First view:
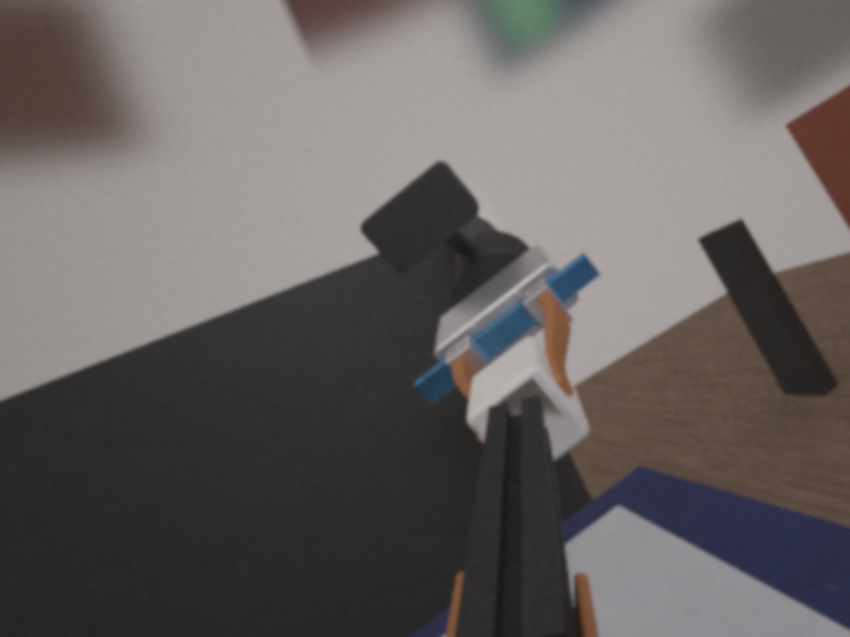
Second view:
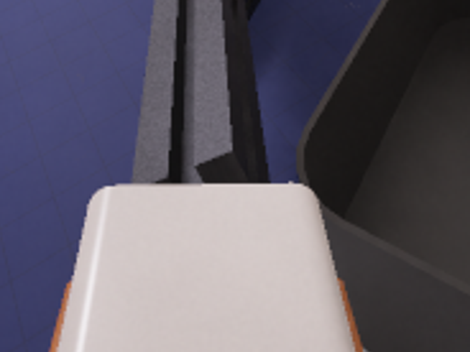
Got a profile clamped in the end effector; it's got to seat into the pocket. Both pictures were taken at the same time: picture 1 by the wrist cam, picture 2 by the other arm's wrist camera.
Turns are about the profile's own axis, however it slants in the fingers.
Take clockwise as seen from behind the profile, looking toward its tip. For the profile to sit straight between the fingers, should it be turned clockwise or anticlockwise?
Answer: Clockwise
